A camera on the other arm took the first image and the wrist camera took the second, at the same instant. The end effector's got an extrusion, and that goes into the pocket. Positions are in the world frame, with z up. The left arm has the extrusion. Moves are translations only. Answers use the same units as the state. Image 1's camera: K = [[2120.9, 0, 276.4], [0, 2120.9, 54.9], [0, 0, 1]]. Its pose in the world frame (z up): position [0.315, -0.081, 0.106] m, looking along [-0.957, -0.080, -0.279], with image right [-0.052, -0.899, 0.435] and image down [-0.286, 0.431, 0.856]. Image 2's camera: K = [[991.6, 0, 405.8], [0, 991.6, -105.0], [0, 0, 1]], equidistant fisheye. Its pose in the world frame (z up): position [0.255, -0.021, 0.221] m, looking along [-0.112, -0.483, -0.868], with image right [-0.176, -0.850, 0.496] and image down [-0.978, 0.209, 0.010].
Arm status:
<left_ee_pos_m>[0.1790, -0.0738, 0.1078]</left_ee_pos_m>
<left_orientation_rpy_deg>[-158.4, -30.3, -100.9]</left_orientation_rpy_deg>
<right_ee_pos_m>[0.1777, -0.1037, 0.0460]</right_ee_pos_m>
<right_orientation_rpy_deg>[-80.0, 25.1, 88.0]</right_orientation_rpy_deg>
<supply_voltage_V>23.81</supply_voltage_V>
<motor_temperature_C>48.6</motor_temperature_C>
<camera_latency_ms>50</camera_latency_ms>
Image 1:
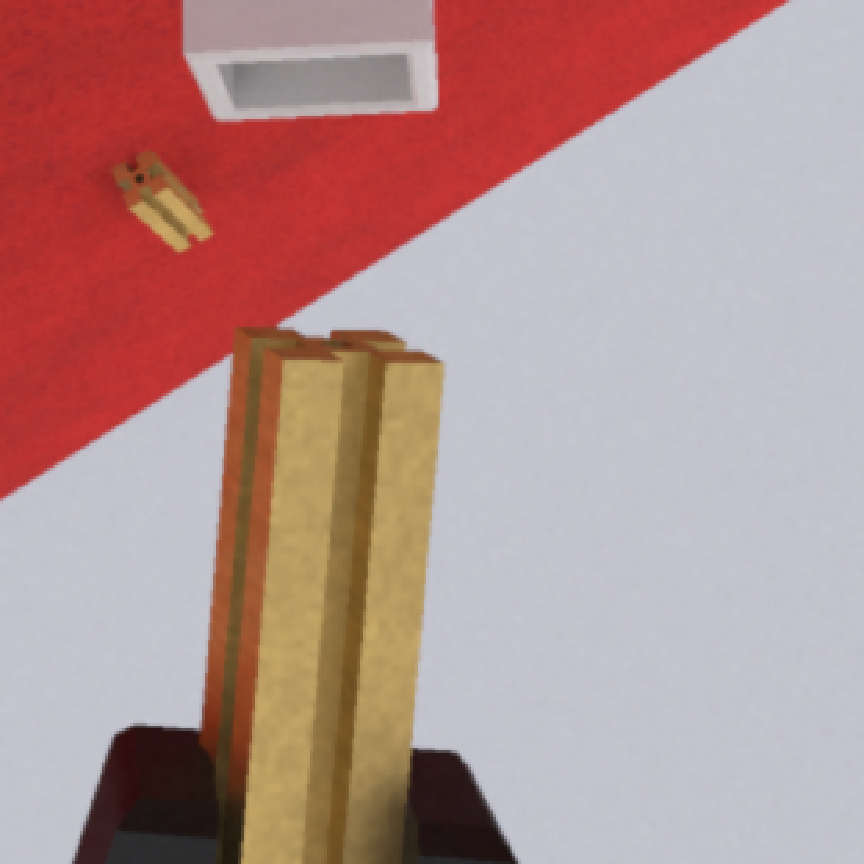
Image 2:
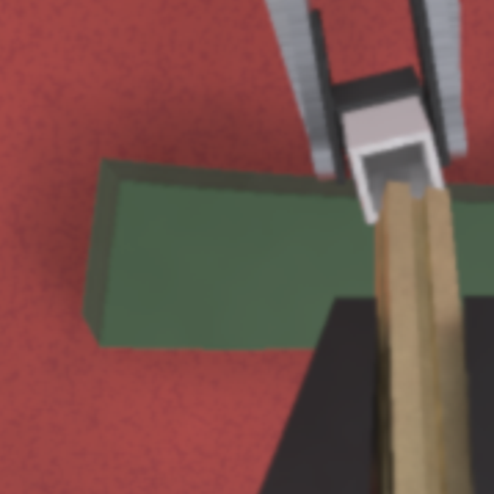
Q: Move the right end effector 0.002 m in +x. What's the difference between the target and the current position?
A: [0.0020, 0.0000, 0.0000]
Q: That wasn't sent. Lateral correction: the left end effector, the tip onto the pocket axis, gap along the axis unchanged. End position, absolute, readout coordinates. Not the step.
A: [0.1776, -0.0731, 0.1075]
